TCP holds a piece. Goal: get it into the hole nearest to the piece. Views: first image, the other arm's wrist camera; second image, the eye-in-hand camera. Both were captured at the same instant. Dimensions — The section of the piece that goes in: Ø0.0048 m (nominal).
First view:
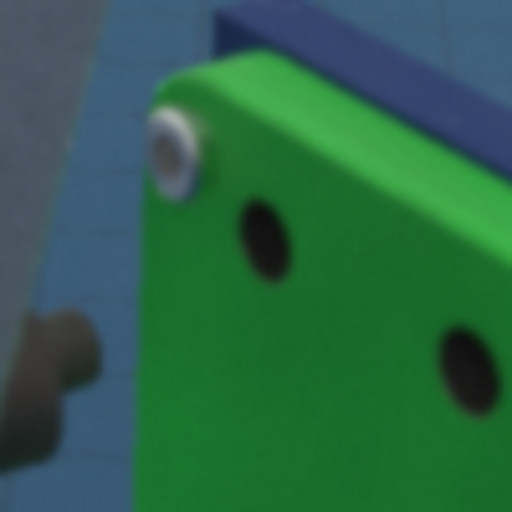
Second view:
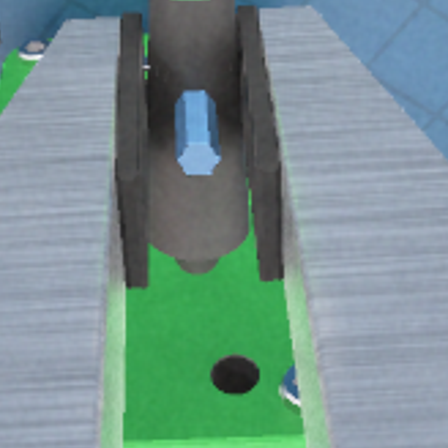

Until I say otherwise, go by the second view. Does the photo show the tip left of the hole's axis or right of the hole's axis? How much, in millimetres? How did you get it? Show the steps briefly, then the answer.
Tip at x=197, y=260, hole at x=235, y=374
Gap along the axis ≈ 15.8 mm
Pushed straight in, it lands at x=203, y=368
Its miss has a component of 31.0 px left
Scale that way ≈ 8.91 px/mm
Offset = 31.0 / 8.91 = 3.5 mm
=> left, 3.5 mm
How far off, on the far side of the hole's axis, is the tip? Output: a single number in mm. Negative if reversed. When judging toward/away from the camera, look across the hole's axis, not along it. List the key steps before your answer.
The second view: tip at x=197, y=260, hole at x=235, y=374
The first view: tip at x=83, y=344, hole at x=264, y=241
Let g be the gap along the axis, d the offset away from the second view's camera, and s the offset to the right in the second view
s ≈ -3.5 mm
In the second view it looks 11.1 mm out along the axis: 0.66 g + 0.75 d + 0.01 s = 11.1
In the first view it looks 2.7 mm across the axis (down is positive): 0.84 d - 0.54 s = 2.7
Solving: g = 15.8 mm, d = 1.0 mm
=> 1.0
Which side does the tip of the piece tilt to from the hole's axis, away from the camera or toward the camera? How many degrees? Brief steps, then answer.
If it were straight, the piece would be seen about 47° from end-on
It's seen about 49° from end-on
Its back end leans 49 - 47 = 2° away from the camera, so its tip points toward the camera
=> toward, 2°
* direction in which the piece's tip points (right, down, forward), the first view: [0.84, -0.25, 0.48]
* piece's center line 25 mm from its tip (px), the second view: x=193, y=58
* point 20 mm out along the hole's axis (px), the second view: x=228, y=234
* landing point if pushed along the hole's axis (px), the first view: x=298, y=276
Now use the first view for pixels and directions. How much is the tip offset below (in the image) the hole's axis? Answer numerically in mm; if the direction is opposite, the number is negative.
2.7
